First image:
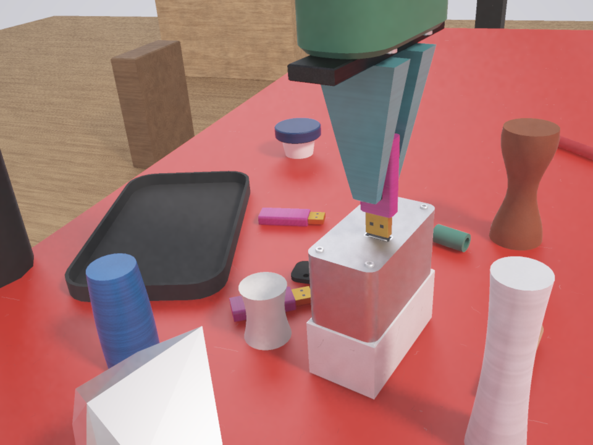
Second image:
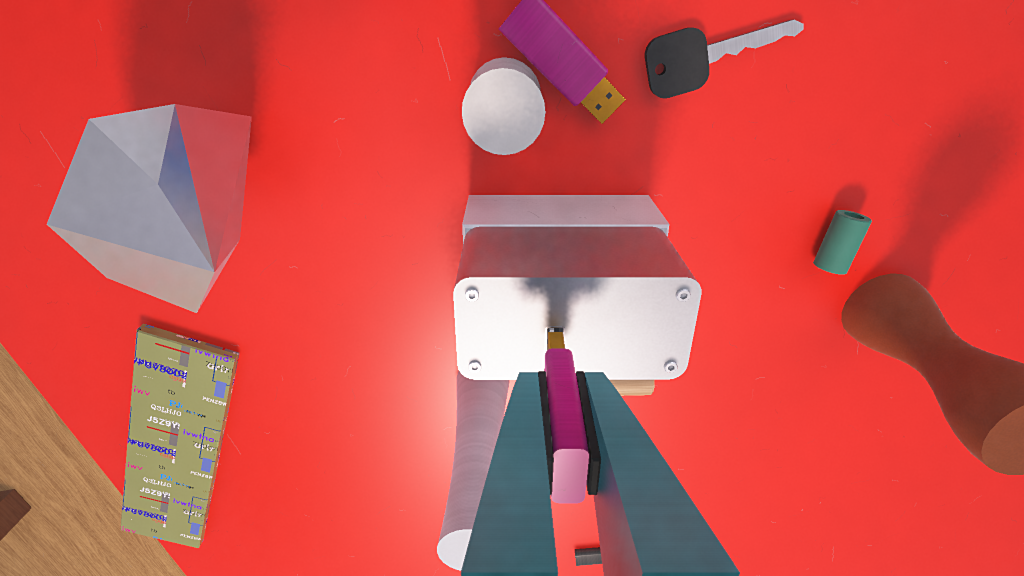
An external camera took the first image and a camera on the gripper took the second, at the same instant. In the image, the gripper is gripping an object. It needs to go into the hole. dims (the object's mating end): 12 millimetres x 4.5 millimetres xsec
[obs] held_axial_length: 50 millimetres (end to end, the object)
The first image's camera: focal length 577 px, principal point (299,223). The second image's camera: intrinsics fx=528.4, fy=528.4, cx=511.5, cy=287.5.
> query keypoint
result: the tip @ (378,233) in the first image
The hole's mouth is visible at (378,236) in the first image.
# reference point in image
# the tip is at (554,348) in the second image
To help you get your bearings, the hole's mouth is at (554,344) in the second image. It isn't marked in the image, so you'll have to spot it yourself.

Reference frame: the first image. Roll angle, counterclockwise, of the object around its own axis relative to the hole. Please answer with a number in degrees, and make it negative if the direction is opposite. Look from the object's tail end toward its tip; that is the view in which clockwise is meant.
0

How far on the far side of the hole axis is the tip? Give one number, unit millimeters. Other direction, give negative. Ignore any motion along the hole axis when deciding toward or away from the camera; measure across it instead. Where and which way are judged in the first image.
-0.1

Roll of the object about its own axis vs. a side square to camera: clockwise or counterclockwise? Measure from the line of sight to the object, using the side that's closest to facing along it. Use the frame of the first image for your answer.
Clockwise

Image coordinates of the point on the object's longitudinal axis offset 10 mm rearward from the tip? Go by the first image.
(378,215)

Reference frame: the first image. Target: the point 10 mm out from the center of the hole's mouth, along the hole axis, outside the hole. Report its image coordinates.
(378,217)

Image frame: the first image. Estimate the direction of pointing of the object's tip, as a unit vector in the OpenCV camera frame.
[0.06, 0.87, 0.49]

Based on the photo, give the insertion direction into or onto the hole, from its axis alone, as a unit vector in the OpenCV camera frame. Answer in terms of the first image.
[0.06, 0.87, 0.49]

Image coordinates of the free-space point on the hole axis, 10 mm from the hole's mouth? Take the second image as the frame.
(556,364)

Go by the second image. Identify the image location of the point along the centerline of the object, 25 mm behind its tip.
(561,402)

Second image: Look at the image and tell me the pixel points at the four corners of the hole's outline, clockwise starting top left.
(547,327), (563,327), (561,361), (545,361)

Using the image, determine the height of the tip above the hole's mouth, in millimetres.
1.6

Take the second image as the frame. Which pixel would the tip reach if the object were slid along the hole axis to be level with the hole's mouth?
(554,345)

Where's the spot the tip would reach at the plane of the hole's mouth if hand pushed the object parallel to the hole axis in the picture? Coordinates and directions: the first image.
(378,236)
